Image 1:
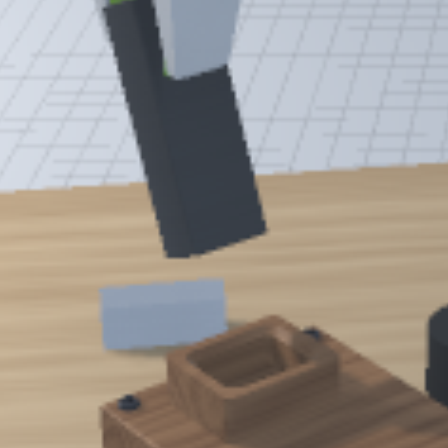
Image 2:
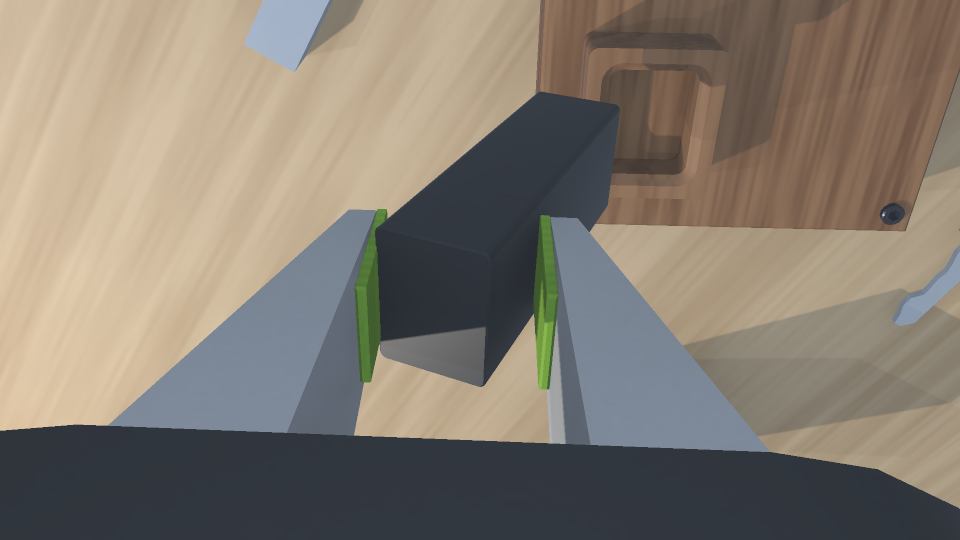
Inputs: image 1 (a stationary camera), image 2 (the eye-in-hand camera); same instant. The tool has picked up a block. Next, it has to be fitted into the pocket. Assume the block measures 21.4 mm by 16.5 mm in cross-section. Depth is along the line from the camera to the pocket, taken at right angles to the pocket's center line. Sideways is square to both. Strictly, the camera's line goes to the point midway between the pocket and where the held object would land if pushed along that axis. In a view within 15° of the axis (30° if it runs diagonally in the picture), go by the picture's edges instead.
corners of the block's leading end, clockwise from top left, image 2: [536, 90], [621, 104], [607, 209], [529, 192]

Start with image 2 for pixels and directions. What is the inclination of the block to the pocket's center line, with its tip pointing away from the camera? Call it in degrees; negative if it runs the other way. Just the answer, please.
9.3

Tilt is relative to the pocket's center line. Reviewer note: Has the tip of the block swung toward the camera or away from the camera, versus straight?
The tip has swung 9.3° away from the camera.

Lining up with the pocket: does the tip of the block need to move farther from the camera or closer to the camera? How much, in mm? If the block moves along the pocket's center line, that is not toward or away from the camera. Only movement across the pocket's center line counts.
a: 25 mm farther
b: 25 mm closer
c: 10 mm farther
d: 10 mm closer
c
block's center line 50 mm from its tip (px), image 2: [464, 272]
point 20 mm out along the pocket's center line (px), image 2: [666, 165]
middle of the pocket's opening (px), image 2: [650, 127]
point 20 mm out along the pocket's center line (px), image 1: [249, 281]

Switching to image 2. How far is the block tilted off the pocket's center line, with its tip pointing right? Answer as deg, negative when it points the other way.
20.5

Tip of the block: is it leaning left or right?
Right.

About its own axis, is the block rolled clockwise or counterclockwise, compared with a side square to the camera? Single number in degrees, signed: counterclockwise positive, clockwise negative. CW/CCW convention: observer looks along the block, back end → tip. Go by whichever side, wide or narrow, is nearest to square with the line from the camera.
33.3
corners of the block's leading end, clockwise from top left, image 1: [164, 259], [236, 235], [269, 232], [196, 256]
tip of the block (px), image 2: [572, 150]
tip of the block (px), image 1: [216, 245]
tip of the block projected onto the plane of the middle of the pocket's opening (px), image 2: [565, 111]
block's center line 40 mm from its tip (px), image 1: [176, 80]
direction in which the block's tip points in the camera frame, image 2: [0.40, -0.47, 0.79]
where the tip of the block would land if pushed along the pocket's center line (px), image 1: [220, 324]
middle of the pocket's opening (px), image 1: [252, 355]

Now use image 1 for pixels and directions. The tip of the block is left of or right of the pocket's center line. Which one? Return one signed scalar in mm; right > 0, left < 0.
-8
